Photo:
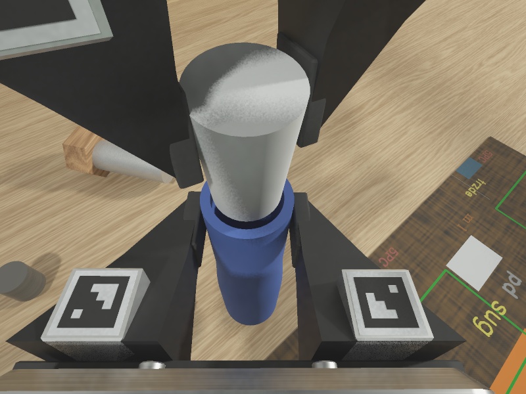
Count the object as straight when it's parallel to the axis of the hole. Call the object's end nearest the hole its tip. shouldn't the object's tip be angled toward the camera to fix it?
yes
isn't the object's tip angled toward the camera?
no
